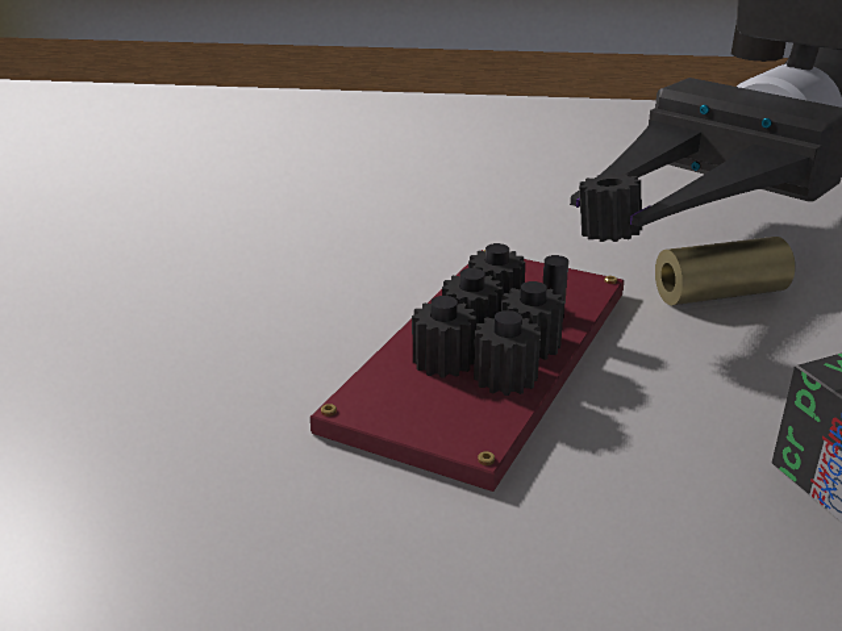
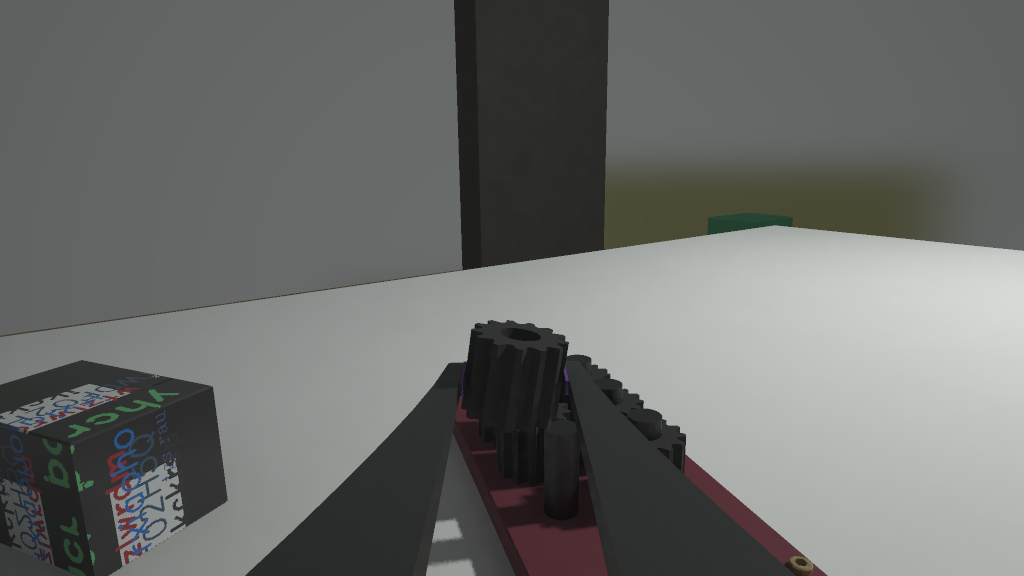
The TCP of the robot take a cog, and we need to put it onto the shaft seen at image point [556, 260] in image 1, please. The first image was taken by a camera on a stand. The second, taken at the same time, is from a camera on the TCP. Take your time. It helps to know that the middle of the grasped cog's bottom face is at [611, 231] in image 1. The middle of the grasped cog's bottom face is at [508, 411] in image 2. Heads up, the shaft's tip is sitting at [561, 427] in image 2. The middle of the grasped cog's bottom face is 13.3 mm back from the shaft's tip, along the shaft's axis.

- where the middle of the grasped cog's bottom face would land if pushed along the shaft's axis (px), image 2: [509, 455]
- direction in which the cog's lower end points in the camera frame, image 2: [-0.14, 0.97, 0.21]
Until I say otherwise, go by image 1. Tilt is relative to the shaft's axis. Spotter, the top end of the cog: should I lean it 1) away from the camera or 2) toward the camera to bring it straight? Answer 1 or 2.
2
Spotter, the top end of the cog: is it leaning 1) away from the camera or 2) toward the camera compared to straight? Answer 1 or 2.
1
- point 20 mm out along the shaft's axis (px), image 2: [562, 366]
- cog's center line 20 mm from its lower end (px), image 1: [609, 188]
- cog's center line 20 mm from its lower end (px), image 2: [518, 343]
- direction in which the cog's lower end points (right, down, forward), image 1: [0.12, 0.90, 0.41]
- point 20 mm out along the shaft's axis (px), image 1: [559, 219]
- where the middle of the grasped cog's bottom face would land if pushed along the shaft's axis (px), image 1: [608, 258]
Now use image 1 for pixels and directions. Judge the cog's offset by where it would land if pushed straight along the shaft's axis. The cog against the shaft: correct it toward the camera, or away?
toward the camera
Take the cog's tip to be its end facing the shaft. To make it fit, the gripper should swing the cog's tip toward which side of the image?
Left
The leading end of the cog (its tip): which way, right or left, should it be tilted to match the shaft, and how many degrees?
Left, 8°
